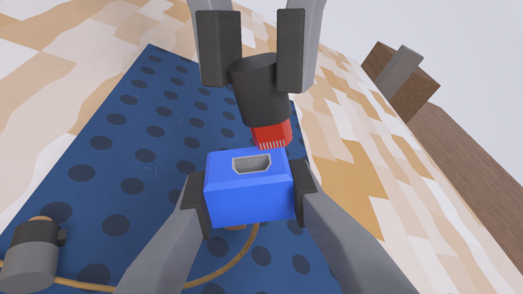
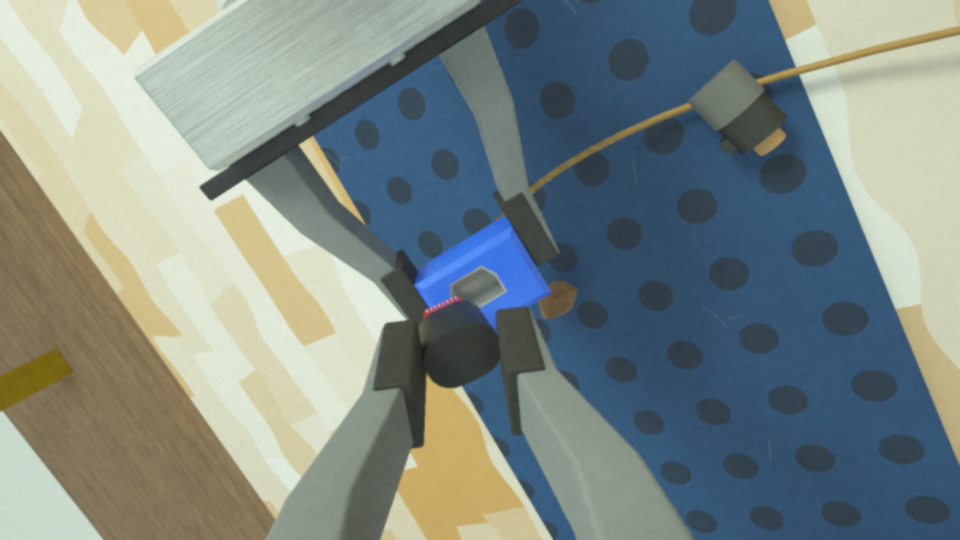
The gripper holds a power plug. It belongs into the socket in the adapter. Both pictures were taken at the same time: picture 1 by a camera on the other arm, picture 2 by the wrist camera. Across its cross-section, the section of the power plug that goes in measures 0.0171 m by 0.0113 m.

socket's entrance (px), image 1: (251, 164)
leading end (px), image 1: (273, 141)
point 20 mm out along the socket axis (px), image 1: (246, 128)
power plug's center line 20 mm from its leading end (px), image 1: (263, 103)
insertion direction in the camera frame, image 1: [0.08, 0.82, 0.56]
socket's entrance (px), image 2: (475, 290)
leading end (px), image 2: (447, 317)
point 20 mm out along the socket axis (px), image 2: (477, 308)
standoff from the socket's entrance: 11.6 mm
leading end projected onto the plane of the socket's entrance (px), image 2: (448, 306)
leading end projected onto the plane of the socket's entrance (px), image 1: (275, 161)

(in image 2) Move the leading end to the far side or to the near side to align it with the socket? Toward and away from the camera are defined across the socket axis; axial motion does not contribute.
near side

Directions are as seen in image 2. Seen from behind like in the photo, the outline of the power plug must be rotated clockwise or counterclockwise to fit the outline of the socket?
counterclockwise

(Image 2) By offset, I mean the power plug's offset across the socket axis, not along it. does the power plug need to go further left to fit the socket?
no

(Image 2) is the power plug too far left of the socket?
yes

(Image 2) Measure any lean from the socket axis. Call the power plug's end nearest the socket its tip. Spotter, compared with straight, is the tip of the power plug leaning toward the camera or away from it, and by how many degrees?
Away from the camera, 4°

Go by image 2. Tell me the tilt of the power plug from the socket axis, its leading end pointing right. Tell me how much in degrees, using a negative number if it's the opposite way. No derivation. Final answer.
-7

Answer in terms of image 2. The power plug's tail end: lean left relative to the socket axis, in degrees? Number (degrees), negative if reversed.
-7
